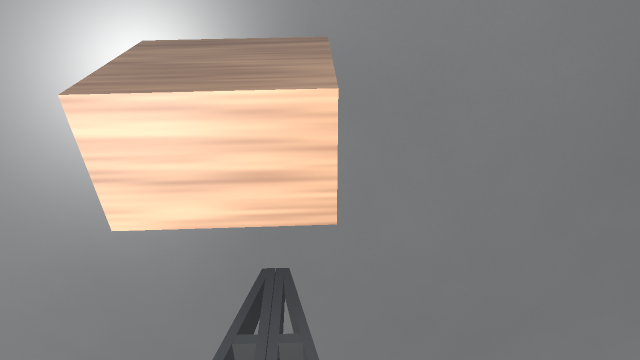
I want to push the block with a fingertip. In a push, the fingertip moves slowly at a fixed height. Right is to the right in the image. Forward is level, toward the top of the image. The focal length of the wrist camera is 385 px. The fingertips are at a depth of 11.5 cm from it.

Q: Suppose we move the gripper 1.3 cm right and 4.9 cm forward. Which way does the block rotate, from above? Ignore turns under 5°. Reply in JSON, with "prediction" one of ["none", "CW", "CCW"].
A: {"prediction": "CCW"}

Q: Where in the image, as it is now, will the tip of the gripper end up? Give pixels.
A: (318, 127)

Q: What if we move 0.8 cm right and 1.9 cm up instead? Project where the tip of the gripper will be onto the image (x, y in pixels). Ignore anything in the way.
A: (303, 332)

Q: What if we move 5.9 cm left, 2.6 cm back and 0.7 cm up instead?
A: (93, 356)
